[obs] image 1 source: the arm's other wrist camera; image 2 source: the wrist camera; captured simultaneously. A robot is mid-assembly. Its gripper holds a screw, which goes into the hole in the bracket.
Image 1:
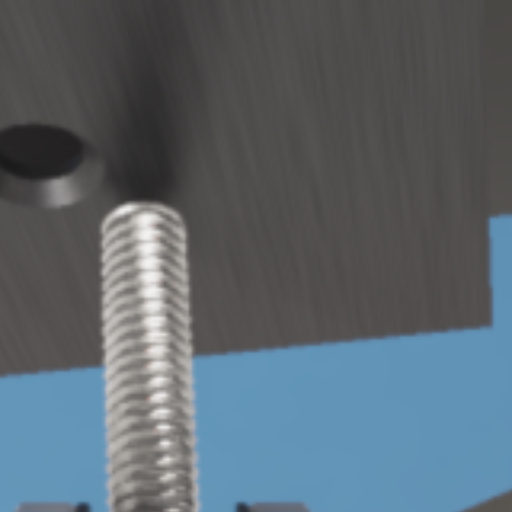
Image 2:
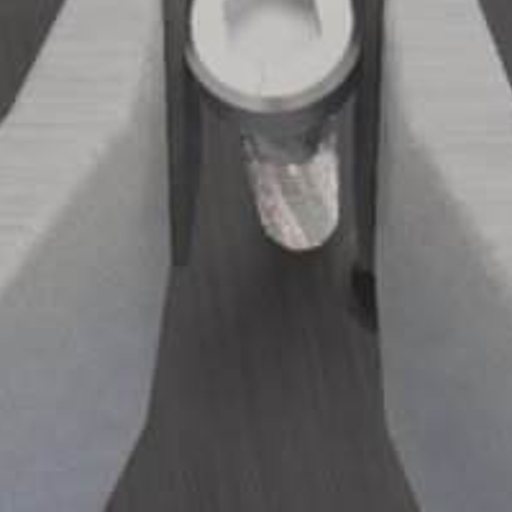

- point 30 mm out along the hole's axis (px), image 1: (26, 456)
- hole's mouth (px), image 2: (393, 274)
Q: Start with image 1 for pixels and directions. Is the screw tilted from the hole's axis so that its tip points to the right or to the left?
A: left
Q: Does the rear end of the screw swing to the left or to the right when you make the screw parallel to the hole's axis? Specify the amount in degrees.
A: left, 2°
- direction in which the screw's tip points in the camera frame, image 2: [0.03, 0.45, 0.89]
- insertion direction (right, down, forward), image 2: [-0.01, 0.47, 0.88]
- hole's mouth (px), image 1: (37, 167)
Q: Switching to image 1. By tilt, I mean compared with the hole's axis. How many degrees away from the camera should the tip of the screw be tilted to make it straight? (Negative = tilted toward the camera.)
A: -2°
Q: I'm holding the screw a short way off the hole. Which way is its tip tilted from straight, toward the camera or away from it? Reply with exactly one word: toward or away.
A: away
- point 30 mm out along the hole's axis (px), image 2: (415, 194)
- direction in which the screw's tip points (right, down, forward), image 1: [-0.04, -0.90, 0.44]
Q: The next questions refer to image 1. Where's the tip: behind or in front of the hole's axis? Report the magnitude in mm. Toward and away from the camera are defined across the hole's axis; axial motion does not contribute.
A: behind, 5.2 mm
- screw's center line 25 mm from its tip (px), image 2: (289, 143)
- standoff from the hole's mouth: 2.4 mm
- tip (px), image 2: (300, 212)
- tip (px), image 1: (143, 225)
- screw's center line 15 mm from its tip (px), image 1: (148, 360)
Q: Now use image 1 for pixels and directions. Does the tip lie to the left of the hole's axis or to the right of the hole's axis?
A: right
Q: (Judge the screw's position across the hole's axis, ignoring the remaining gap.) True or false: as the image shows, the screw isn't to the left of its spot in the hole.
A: True
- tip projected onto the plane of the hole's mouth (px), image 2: (300, 218)
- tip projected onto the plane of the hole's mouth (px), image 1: (143, 204)
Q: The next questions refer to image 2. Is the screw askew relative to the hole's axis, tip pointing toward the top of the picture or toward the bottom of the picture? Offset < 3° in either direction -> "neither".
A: neither
